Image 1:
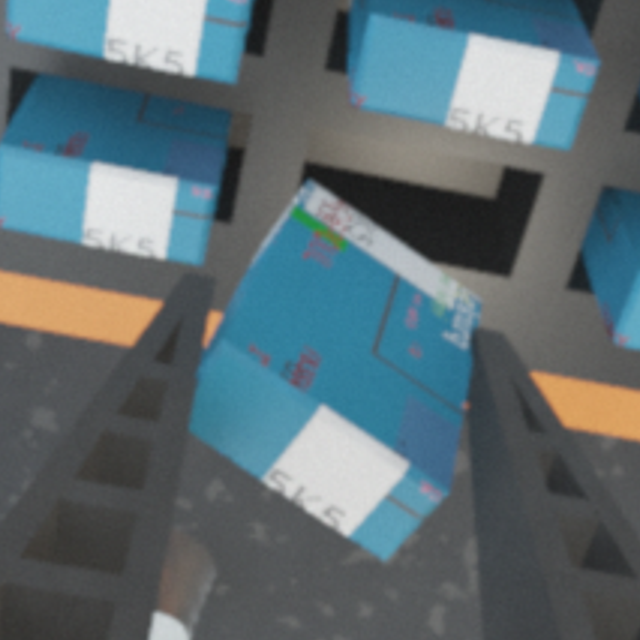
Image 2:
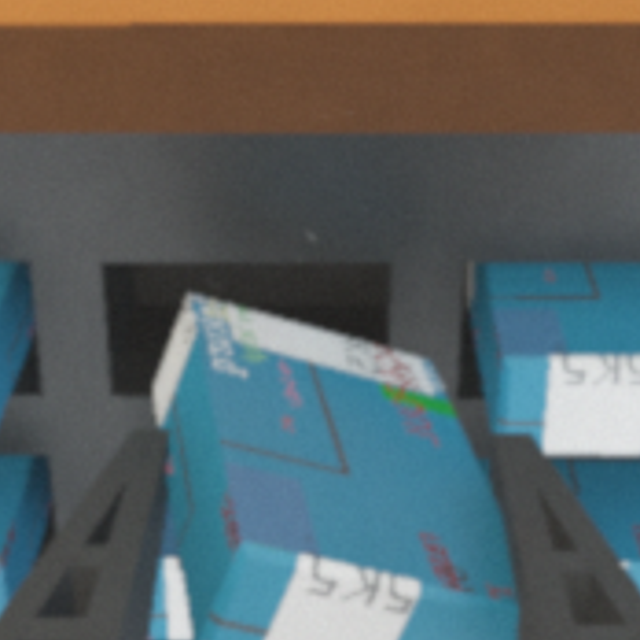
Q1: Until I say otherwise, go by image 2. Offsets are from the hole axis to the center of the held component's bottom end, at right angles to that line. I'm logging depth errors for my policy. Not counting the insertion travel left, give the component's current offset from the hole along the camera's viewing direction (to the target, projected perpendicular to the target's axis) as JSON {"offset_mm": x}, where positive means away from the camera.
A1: {"offset_mm": -2.9}
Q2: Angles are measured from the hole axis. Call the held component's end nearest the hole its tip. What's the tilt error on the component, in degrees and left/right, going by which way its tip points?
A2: 10° left
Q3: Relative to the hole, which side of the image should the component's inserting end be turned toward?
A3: Right
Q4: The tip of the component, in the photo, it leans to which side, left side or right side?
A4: left
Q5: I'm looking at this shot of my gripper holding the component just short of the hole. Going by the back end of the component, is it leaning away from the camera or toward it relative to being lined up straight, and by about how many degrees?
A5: Away from the camera, 2°
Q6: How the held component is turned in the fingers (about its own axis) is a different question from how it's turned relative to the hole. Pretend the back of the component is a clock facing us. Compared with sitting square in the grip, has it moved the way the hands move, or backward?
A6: It has moved the way the hands move, 21°.
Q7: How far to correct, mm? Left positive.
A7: 4.6 mm
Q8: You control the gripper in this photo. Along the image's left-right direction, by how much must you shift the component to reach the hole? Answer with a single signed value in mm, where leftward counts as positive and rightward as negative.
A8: +4.6 mm
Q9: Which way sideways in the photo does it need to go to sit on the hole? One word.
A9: left
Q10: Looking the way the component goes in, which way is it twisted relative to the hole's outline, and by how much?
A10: Clockwise, 21°
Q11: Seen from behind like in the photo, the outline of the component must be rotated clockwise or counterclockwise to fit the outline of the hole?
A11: counterclockwise
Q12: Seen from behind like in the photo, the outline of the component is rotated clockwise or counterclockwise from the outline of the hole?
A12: clockwise
